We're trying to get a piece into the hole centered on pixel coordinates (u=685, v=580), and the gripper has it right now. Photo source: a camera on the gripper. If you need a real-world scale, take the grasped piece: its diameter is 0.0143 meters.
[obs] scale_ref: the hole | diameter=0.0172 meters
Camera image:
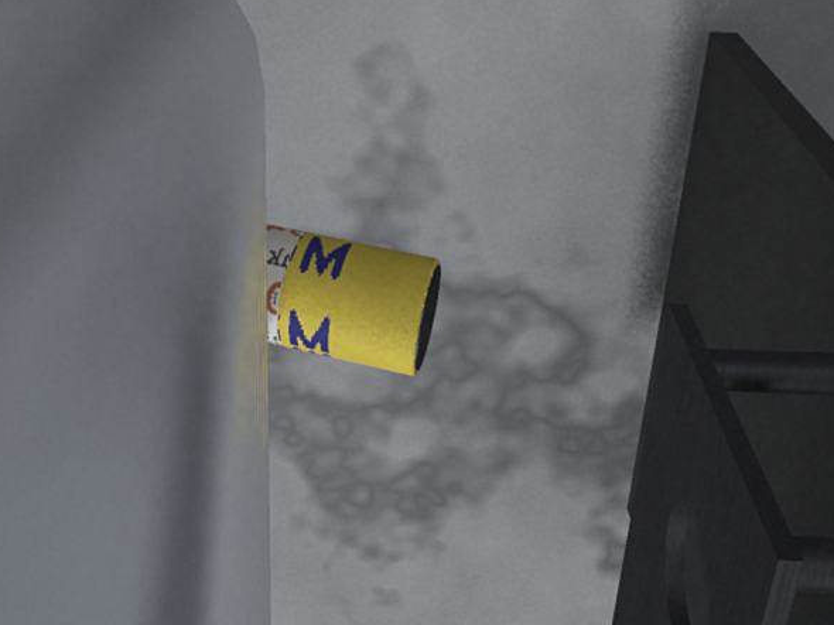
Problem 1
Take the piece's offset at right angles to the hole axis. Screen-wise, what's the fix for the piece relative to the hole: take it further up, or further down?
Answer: Take it further down on the screen.
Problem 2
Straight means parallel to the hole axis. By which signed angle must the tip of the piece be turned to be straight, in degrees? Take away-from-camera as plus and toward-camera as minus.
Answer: +8°
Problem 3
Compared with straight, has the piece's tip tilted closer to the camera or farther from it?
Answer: Closer to the camera.
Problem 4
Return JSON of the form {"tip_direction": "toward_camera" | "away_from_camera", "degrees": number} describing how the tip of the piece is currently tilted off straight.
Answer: {"tip_direction": "toward_camera", "degrees": 8}
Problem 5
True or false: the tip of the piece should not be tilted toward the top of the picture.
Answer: False
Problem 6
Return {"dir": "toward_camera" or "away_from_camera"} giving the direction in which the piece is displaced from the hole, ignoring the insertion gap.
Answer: {"dir": "away_from_camera"}
